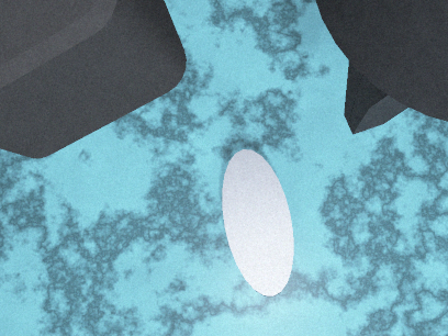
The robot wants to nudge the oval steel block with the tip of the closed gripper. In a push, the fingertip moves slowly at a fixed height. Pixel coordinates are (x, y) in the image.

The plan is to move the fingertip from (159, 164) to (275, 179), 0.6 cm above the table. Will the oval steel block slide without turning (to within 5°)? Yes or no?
No
